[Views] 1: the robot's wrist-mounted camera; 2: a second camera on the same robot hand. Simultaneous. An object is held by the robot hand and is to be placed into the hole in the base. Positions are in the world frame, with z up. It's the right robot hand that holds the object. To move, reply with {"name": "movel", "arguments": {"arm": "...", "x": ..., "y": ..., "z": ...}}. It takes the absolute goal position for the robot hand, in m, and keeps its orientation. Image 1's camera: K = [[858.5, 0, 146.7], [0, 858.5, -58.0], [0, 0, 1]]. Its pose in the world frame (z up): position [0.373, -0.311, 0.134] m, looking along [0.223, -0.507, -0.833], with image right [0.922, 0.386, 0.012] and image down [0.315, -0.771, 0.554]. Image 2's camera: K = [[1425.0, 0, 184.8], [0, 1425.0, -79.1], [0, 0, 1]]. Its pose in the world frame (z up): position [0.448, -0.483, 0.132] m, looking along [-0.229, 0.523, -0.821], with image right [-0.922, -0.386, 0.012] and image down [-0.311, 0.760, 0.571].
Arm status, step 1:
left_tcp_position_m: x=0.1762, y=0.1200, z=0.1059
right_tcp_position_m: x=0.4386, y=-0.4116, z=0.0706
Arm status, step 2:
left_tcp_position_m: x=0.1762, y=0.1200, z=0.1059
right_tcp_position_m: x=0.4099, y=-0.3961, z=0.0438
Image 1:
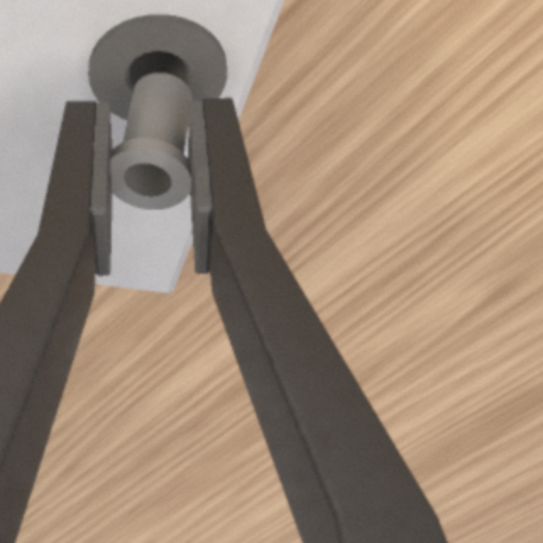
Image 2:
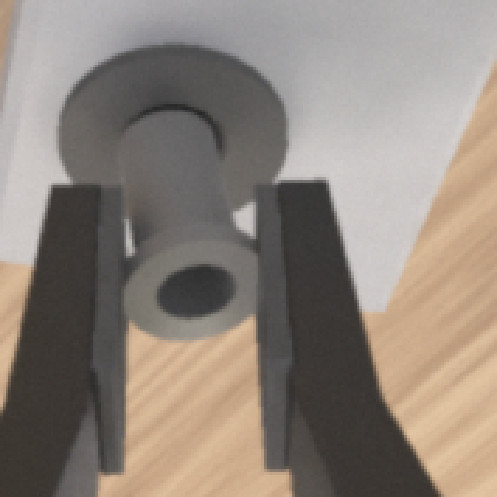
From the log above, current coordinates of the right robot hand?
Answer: x=0.4099, y=-0.3961, z=0.0438

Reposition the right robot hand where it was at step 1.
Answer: {"name": "movel", "arguments": {"arm": "right", "x": 0.4386, "y": -0.4116, "z": 0.0706}}
